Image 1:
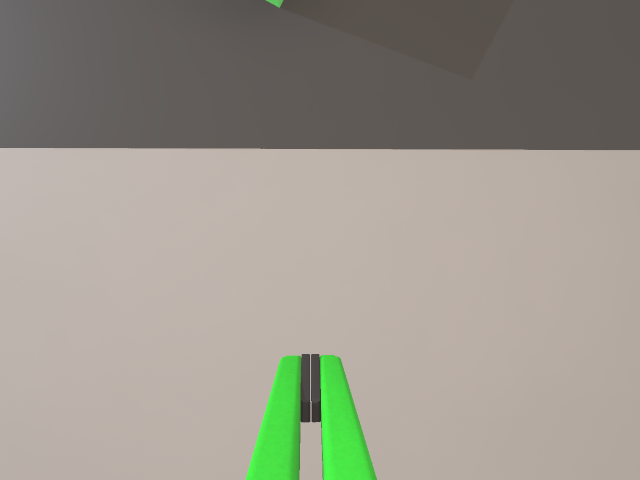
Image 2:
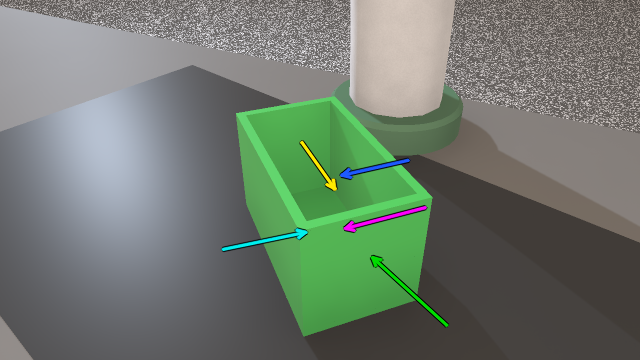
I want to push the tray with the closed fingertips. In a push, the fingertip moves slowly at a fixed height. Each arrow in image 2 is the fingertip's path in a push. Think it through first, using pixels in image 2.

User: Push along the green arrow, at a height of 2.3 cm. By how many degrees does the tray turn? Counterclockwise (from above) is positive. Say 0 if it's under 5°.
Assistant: Center of mass: (321, 208)
Path: (446, 325) to (372, 257)
Looking along the push, its line passes 0.1 cm left of the center of mass.
That leaves almost no lever to turn it.
Answer: 0
